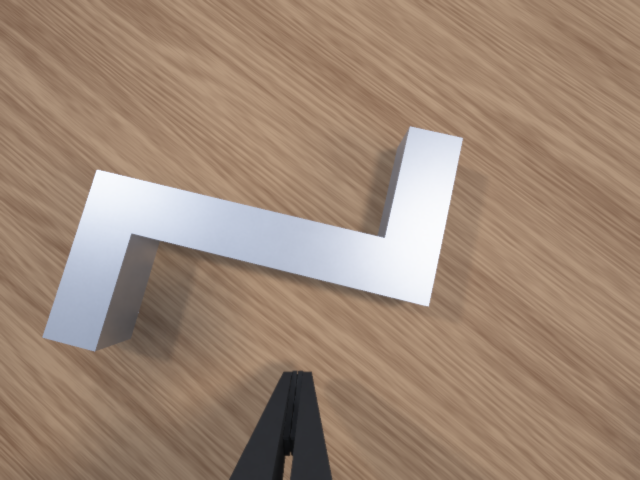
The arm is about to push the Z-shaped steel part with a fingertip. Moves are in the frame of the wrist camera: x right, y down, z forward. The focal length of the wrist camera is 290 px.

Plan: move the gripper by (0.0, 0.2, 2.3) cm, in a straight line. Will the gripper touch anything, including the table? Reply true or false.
true

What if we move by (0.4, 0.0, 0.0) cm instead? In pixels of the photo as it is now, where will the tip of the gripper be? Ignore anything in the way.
(310, 377)

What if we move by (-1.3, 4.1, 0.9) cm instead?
(266, 469)
